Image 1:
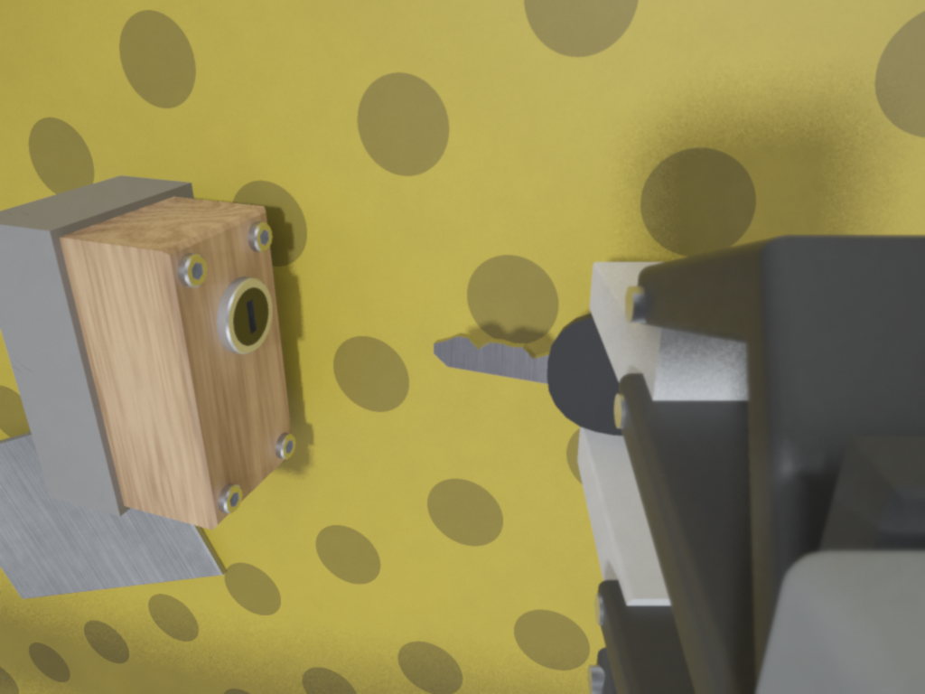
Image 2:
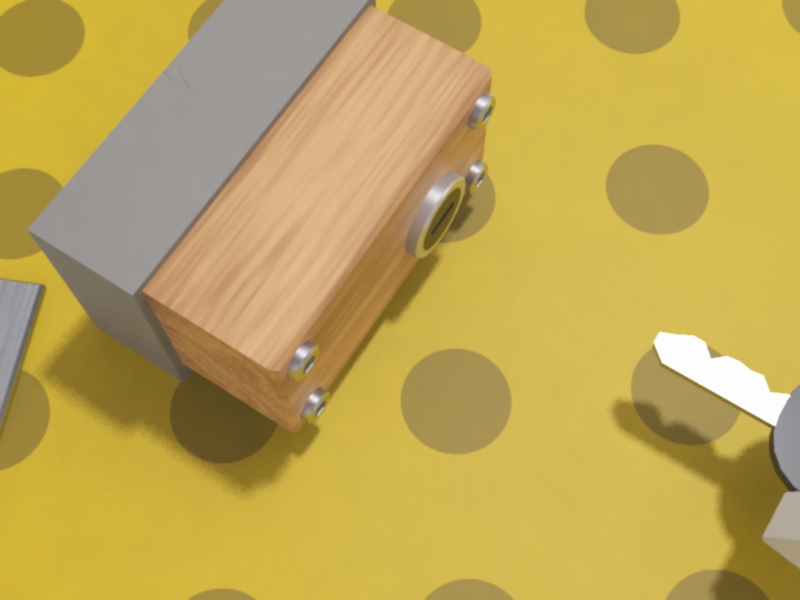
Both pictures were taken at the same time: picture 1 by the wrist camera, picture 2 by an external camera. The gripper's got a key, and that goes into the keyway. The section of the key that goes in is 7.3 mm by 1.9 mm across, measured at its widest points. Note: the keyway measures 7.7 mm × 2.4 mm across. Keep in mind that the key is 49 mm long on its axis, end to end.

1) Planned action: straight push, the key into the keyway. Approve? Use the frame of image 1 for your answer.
Yes. It's lined up and straight, so push it straight in.
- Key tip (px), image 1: (435, 346)
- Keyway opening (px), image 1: (251, 316)
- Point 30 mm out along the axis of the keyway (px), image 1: (371, 336)
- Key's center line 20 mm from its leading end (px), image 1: (528, 362)
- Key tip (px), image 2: (655, 339)
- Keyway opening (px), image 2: (442, 219)
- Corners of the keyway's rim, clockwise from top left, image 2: (453, 200), (452, 206), (431, 237), (431, 231)
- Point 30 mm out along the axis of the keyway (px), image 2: (583, 298)
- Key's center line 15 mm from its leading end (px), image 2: (732, 382)
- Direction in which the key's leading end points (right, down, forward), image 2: [-0.84, -0.49, 0.22]
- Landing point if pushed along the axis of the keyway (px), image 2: (442, 219)
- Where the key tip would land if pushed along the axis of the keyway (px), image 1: (251, 316)
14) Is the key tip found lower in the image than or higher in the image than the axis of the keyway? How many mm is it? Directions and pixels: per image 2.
0 mm
